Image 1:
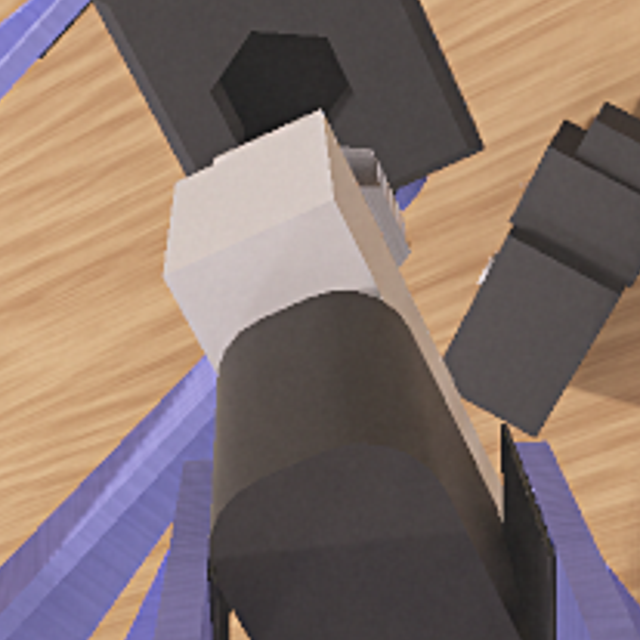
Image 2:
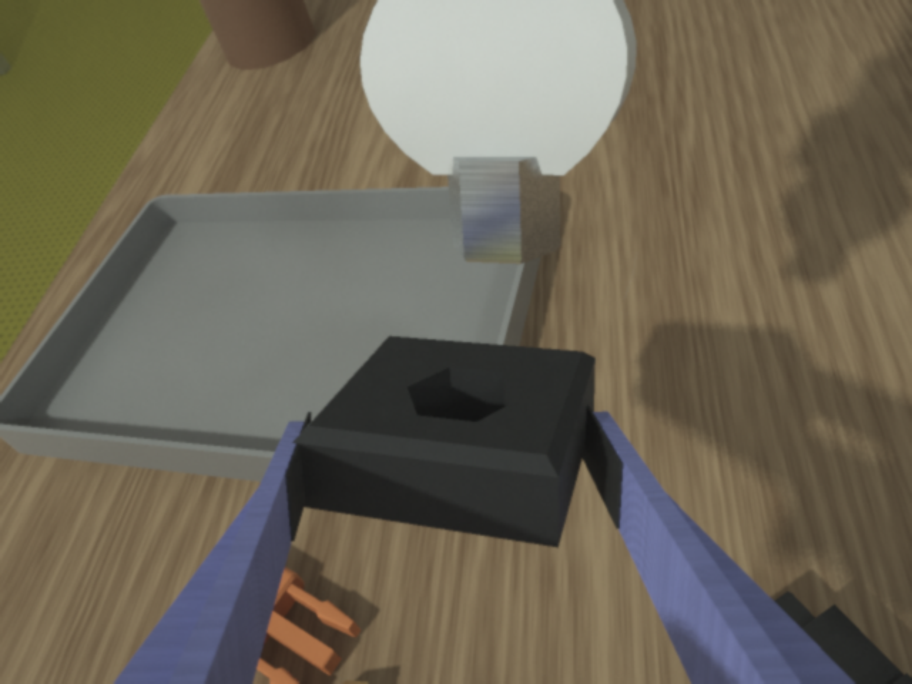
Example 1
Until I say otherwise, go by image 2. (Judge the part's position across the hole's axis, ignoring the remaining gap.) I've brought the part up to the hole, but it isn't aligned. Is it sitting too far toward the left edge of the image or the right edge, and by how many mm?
The right edge, 8.7 mm
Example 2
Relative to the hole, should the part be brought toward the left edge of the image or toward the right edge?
It should be brought toward the left edge.
